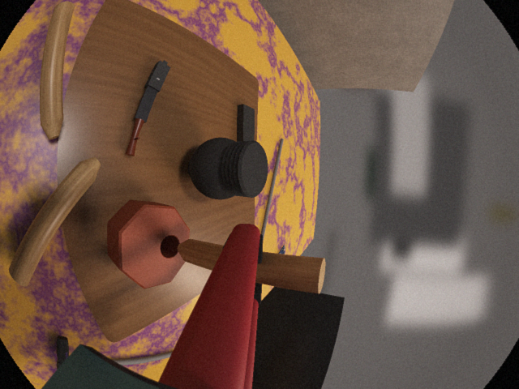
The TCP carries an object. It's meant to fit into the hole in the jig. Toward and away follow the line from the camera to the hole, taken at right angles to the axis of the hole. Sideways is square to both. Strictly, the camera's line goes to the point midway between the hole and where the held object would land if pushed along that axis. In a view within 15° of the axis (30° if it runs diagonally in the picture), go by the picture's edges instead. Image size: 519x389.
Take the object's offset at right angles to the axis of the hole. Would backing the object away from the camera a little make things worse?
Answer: Yes

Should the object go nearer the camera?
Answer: Yes

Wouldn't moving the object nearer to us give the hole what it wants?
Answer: Yes

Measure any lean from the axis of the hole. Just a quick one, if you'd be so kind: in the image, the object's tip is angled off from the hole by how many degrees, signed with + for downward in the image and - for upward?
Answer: +4.9°

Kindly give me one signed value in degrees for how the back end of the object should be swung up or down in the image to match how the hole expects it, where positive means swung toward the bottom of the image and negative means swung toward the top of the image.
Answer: +4.9°

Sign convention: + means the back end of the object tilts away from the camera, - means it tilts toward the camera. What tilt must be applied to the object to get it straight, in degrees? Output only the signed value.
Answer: +4.1

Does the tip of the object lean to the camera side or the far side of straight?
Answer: It leans to the far side, by 4.1°.

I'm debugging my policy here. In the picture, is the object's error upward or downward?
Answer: Upward

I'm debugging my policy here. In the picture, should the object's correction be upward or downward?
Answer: Downward

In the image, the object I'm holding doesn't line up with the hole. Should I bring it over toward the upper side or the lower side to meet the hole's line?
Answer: lower
